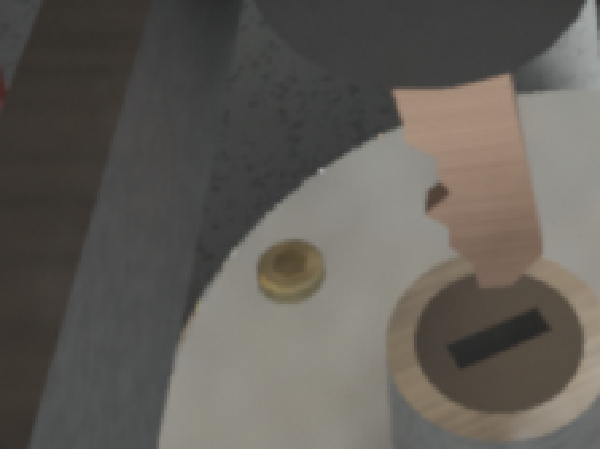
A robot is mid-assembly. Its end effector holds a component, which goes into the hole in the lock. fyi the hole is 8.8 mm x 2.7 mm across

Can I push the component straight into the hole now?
No. Tilt the component's back end 9 degrees right, pivoting on its tip. Roll it 27 degrees counterclockwise, as seen from its back end. Move the component 2.0 mm to the far side. Then guide it straight in.

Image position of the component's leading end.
(496, 274)

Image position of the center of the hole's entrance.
(499, 338)

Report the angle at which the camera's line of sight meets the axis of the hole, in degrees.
38 degrees

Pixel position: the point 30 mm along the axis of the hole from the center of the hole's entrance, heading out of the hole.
(498, 64)

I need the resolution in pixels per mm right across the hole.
11.8

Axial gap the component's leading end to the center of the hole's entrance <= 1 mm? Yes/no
No

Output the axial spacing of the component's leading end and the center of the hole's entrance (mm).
10.0 mm

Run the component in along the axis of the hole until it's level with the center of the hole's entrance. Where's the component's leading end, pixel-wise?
(496, 358)
